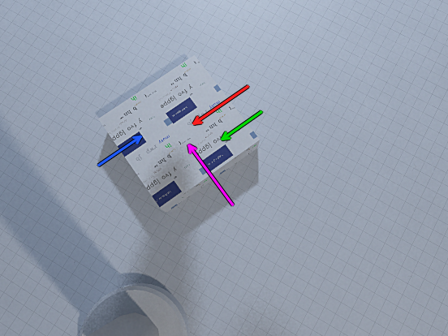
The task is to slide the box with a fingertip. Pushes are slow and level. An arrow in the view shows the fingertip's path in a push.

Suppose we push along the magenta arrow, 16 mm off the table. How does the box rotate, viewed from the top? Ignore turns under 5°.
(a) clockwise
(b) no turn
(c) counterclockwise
b
